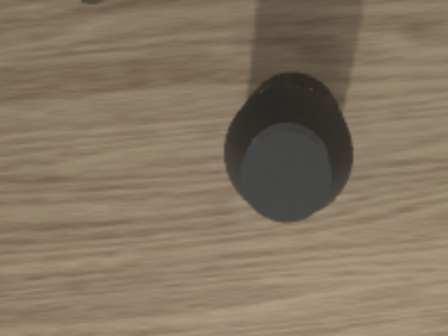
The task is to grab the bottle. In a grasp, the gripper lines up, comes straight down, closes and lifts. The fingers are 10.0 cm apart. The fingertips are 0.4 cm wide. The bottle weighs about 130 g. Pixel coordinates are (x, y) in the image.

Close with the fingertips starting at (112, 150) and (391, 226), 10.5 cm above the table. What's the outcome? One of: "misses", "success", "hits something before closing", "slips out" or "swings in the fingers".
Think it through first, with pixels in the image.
Way in: clear.
The fingers overlap it by 3.0 cm from their tips.
They meet a corner or a slope.
That's too steep for friction to hold.
Answer: slips out
